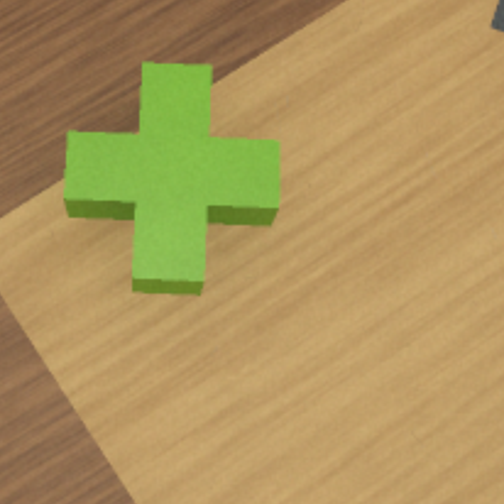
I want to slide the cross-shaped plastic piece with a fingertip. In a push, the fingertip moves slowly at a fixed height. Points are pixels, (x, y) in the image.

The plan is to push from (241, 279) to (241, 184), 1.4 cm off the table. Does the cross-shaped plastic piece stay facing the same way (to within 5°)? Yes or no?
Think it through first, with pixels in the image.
In the image, it goes mostly up.
The center of mass is at (171, 179).
The push's line passes right of the center of mass.
Pushing up, right of the center of mass, turns it counterclockwise.
Answer: No
